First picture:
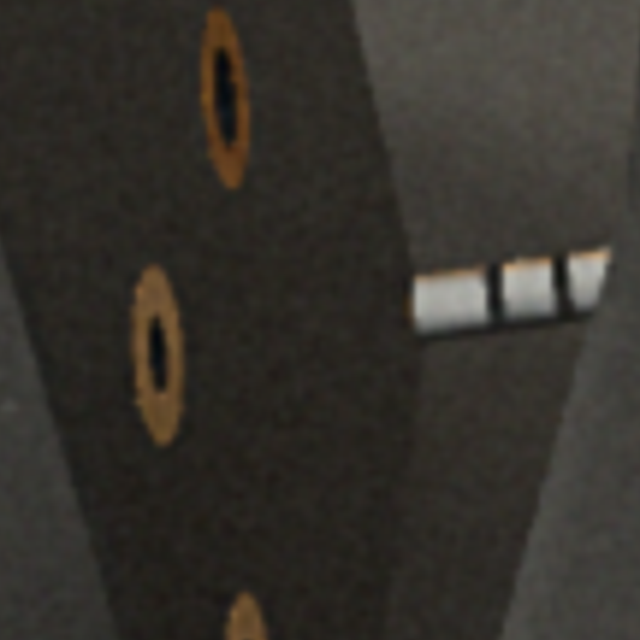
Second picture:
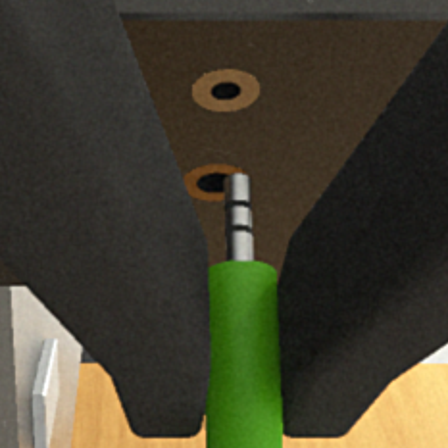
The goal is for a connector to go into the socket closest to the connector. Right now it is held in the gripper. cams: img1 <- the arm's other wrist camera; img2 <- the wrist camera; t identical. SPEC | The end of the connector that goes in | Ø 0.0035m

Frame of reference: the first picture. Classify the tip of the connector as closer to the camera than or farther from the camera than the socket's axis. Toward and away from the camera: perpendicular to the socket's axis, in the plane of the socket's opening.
Closer
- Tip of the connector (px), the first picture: [410, 311]
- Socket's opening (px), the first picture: [157, 354]
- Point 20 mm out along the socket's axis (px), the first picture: [533, 315]
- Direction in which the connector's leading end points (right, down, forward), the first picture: [-0.99, 0.14, -0.01]
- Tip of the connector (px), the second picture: [237, 177]
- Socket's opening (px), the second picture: [225, 90]
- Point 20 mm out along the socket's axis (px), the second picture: [230, 219]
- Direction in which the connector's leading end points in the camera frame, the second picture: [0.00, -0.95, 0.31]
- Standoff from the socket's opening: 13.7 mm
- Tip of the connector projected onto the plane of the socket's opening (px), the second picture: [234, 90]
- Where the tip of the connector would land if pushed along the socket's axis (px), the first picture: [153, 338]
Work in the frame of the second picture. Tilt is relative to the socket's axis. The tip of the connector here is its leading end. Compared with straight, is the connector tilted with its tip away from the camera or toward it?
It's tilted with its tip toward the camera.
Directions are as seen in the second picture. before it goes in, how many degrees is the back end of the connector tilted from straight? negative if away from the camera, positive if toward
-3.5°
